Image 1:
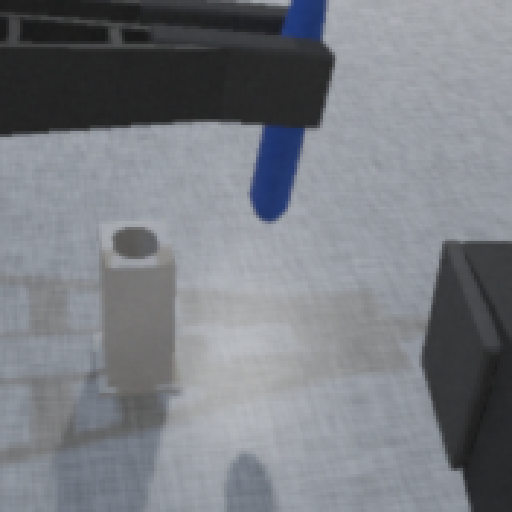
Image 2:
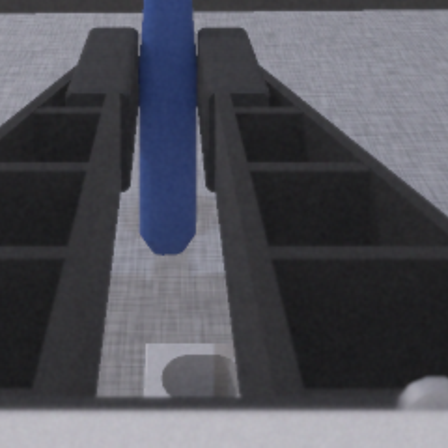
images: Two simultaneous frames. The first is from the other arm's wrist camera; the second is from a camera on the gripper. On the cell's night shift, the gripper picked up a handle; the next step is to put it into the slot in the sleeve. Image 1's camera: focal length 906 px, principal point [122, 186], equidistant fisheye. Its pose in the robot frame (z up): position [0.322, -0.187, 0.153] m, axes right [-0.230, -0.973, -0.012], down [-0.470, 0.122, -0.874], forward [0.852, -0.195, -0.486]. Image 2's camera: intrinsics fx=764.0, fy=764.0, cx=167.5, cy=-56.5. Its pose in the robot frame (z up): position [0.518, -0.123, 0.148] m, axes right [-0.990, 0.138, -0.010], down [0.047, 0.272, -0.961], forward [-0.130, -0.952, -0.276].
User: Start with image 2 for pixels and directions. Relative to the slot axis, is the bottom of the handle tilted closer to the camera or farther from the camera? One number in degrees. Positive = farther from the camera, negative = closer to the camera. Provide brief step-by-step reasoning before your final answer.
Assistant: Bottom at [168, 248]
50 mm back along its center line: [168, 25]
If it were straight, that would be at [165, 35]
The difference has a component of 11.5 px farther from the camera
At about 1.89 px/mm, that's 11.5 / 1.89 = 6.1 mm
Its top leans asin(6.1 / 50) = 7° that way, so its bottom points closer to the camera
So: -7
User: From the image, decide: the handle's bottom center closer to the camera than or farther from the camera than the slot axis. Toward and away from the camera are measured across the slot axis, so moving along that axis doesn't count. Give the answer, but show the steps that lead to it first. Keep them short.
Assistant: Image 2: bottom at [168, 248], slot at [202, 378]
Image 1: bottom at [265, 215], slot at [135, 242]
Let g be the gap along the axis, d the offset away from image 2's camera, and s the offset to the right in image 2
s ≈ -6.6 mm
In image 2 it looks 24.3 mm out along the axis: 0.7 g + 0.71 d + 0.02 s = 24.3
In image 1 it looks 32.1 mm across the axis (right is positive): 1.0 d + 0.09 s = 32.1
Solving: g = 1.7 mm, d = 32.7 mm
So: farther
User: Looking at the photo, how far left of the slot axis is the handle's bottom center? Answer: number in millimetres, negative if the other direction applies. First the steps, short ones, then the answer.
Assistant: Bottom at [168, 248], slot at [202, 378]
Gap along the axis ≈ 1.6 mm
Pushed straight in, it lands at [168, 254]
Its miss has a component of 33.3 px left
Scale that way ≈ 5.06 px/mm
Offset = 33.3 / 5.06 = 6.6 mm
So: 6.6
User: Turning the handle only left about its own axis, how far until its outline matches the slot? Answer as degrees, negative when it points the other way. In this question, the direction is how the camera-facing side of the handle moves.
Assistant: 7
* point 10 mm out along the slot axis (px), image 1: [135, 205]
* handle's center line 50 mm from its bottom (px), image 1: [305, 23]
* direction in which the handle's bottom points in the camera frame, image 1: [-0.11, 0.87, 0.48]
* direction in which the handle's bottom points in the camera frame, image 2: [0.00, 0.99, 0.16]
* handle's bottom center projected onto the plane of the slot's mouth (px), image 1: [265, 220]
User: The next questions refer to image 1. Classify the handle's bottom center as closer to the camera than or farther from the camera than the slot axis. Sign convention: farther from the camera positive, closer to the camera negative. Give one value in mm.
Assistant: 12.1
